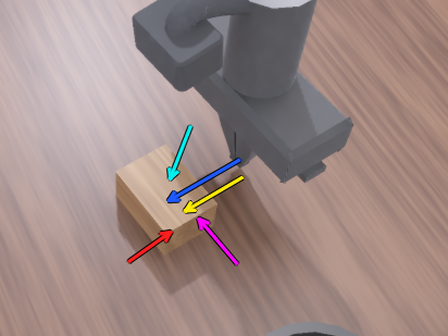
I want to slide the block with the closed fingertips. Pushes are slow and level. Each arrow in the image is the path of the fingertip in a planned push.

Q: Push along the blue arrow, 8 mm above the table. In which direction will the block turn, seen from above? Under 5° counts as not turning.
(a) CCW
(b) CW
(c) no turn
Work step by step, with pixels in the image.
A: The push goes from (239, 160) to (169, 200).
In the image, it goes mostly left.
The center of mass is at (164, 199).
The push's line passes through the center of mass.
Pushing left, through the center of mass, slides it with almost no turn.
Answer: c
